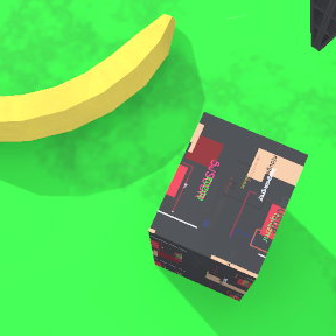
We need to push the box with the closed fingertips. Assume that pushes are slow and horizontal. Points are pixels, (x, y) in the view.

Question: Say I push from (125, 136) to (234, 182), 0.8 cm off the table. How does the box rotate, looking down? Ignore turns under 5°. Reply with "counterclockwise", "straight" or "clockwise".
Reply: clockwise
